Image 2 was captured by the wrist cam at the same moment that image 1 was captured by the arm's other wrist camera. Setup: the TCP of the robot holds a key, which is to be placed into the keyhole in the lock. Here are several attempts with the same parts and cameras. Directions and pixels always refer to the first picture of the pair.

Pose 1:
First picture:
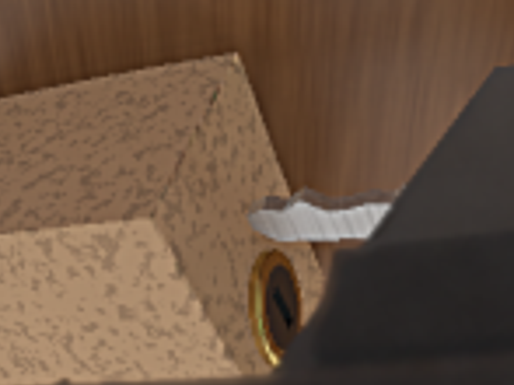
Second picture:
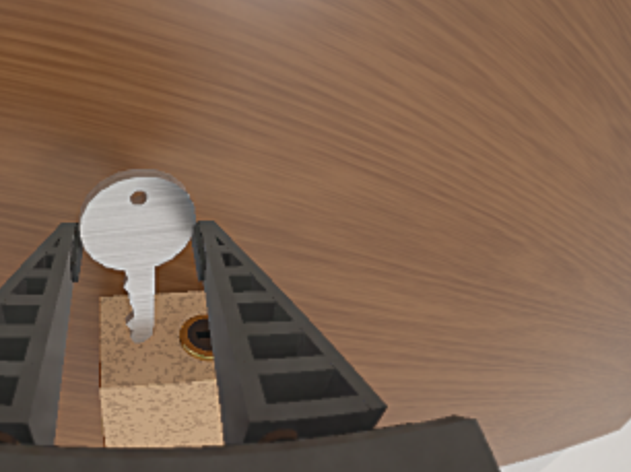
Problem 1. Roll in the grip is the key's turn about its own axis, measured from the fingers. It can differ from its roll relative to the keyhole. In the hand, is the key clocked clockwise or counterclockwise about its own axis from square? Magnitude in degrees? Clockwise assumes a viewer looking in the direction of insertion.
counterclockwise, 9°

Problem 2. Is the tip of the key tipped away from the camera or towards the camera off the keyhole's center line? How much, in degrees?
away, 3°

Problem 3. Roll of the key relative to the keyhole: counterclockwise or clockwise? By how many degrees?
counterclockwise, 6°

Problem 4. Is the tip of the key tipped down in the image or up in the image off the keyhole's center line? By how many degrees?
up, 3°

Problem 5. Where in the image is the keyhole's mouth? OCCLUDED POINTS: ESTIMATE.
(282, 307)

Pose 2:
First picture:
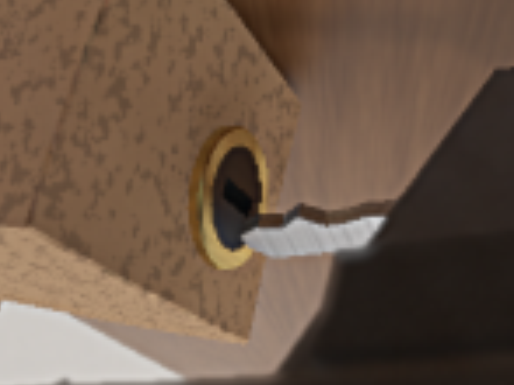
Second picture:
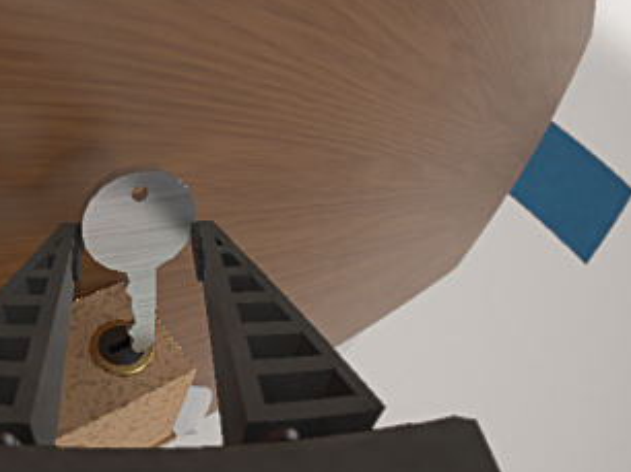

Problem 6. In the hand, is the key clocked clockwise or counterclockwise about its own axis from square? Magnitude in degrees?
counterclockwise, 14°

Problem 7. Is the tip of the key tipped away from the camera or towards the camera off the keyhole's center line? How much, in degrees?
towards, 5°

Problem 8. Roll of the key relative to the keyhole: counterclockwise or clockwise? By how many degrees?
clockwise, 18°

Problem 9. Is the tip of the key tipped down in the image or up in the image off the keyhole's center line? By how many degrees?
down, 11°

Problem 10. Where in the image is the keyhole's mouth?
(237, 198)

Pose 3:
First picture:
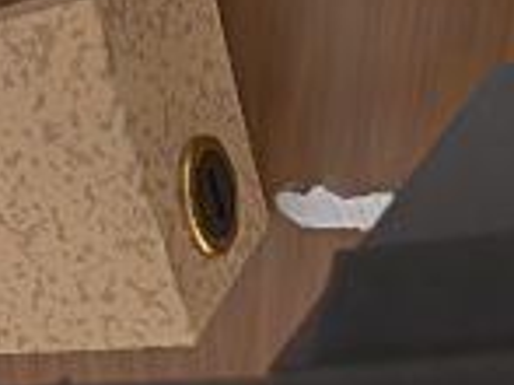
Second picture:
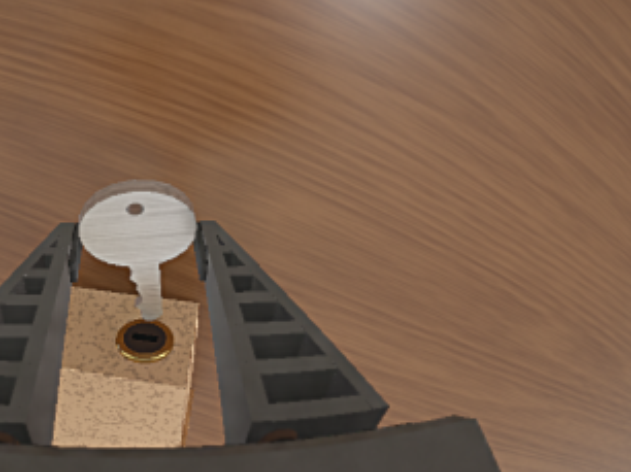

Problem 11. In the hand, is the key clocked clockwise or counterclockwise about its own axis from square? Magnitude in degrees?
counterclockwise, 2°

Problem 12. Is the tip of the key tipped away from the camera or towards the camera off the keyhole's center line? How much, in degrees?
away, 17°

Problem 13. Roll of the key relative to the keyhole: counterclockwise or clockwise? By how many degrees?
counterclockwise, 14°

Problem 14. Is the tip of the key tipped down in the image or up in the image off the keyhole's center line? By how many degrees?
up, 6°

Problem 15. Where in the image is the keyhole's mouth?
(215, 194)
